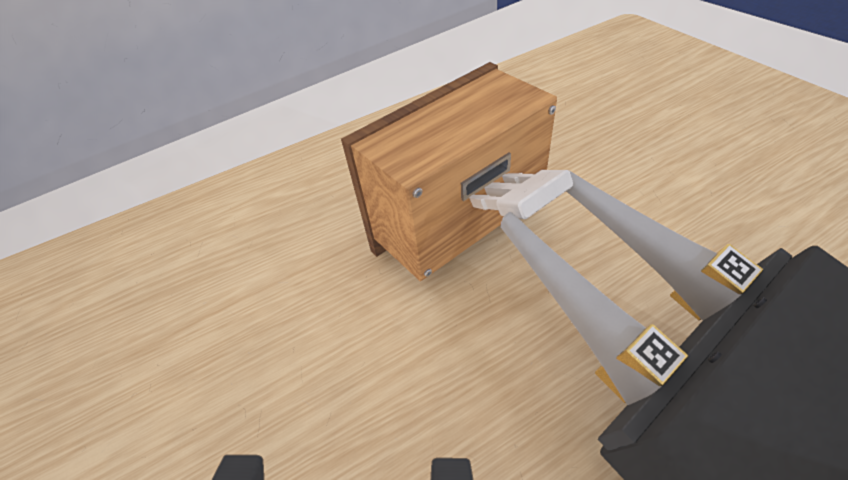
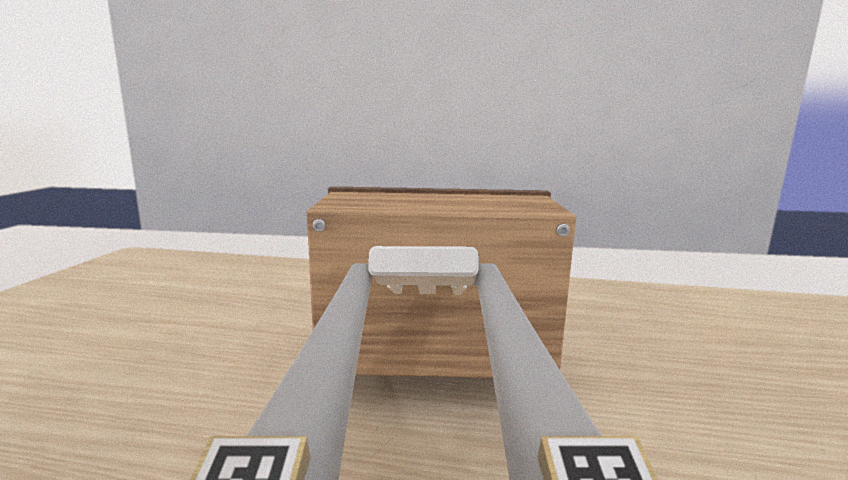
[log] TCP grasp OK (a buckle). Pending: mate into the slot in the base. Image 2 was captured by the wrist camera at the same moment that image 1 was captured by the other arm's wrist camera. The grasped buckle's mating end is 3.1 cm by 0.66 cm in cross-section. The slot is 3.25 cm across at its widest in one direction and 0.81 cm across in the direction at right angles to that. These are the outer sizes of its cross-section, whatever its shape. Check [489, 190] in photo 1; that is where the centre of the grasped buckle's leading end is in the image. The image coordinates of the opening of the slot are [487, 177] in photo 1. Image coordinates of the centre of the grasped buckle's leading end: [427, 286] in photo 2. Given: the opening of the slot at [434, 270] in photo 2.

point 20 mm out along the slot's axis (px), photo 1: [513, 194]
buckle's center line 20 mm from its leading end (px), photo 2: [426, 276]
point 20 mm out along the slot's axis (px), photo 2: [434, 287]
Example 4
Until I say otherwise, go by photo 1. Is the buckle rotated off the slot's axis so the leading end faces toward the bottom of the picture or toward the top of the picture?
down
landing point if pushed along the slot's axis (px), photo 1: [484, 186]
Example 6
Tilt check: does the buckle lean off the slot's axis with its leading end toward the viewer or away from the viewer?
away
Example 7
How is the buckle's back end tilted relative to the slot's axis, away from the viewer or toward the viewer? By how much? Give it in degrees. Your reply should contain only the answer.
26° toward
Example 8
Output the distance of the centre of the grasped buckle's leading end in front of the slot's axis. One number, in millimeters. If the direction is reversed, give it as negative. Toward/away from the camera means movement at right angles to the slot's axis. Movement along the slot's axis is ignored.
-2.6
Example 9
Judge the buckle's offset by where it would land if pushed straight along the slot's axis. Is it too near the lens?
No
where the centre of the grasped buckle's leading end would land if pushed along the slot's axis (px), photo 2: [427, 282]
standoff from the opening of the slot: 4.5 mm
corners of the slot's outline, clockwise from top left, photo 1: [466, 185], [508, 158], [507, 169], [466, 196]
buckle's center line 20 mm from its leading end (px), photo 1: [512, 191]
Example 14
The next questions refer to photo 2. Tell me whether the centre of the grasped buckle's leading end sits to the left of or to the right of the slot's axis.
left
